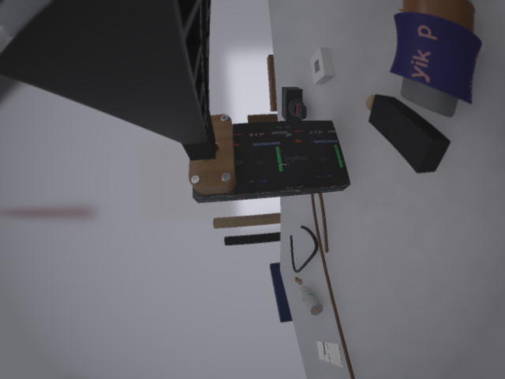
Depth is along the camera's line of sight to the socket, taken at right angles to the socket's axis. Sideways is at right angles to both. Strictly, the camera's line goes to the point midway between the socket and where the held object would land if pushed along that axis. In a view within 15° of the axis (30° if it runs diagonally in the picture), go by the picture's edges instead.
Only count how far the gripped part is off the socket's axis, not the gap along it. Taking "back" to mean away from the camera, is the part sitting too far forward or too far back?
too far forward

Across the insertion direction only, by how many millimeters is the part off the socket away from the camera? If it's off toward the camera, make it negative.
-4 mm

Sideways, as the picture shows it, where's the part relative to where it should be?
Too far left

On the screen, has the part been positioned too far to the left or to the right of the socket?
It has been positioned too far to the left.

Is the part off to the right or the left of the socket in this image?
The left
